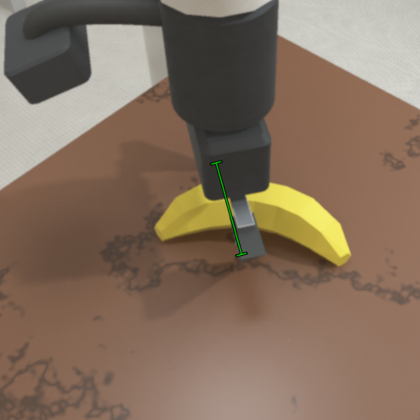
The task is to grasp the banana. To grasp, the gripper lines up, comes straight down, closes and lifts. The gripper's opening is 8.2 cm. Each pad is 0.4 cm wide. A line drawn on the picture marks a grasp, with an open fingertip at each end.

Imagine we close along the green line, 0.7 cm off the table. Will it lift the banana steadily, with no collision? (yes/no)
yes
